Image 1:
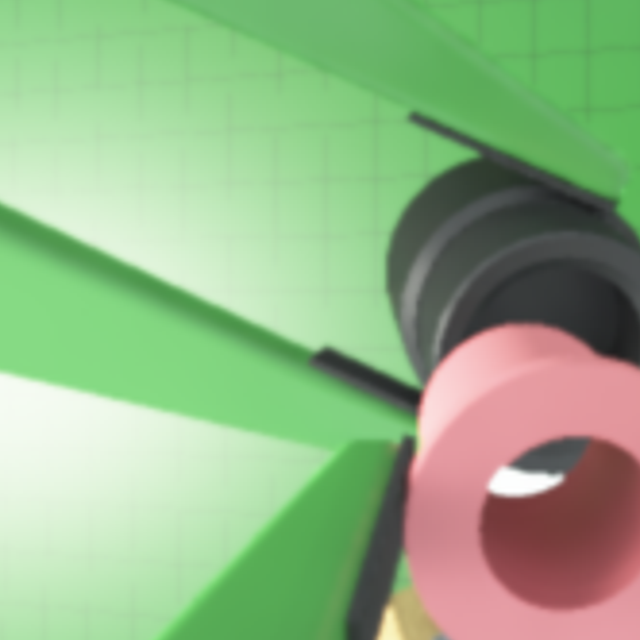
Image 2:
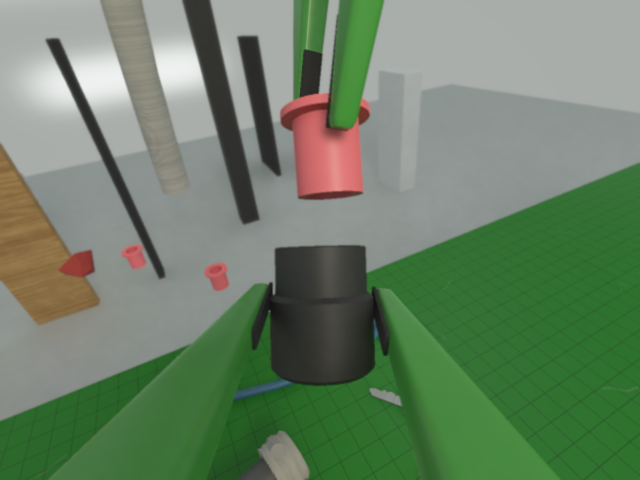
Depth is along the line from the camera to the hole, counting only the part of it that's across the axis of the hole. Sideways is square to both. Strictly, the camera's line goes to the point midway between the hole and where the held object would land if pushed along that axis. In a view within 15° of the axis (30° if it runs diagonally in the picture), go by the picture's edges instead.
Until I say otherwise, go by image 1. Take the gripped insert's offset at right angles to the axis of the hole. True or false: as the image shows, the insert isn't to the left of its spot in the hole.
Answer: False
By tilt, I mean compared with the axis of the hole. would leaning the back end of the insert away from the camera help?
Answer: yes
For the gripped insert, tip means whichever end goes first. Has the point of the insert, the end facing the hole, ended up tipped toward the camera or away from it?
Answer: Away from it
